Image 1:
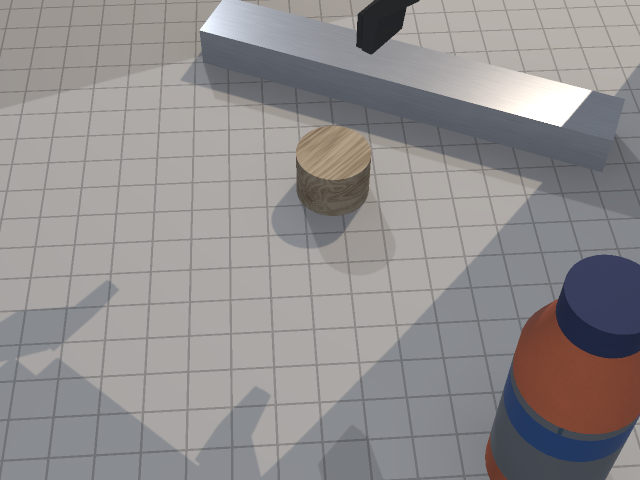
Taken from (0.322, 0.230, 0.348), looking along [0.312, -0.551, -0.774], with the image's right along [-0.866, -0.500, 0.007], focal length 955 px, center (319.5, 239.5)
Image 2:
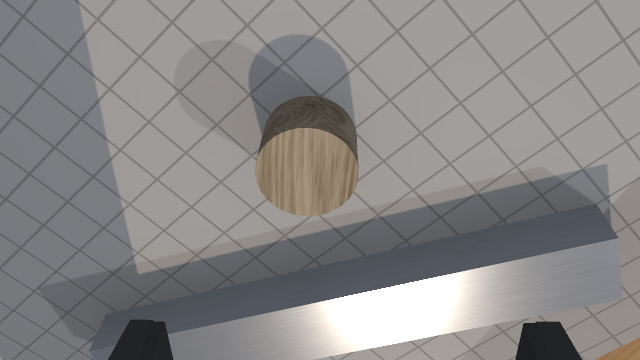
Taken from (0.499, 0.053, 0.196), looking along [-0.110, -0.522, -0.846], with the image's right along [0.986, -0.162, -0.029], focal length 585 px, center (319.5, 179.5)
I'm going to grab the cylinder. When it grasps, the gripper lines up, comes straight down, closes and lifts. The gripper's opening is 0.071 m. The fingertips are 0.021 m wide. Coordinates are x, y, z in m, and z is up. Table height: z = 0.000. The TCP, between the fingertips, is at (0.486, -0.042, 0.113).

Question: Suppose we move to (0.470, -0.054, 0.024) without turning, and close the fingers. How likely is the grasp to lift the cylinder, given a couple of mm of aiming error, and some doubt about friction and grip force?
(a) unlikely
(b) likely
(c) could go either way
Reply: c
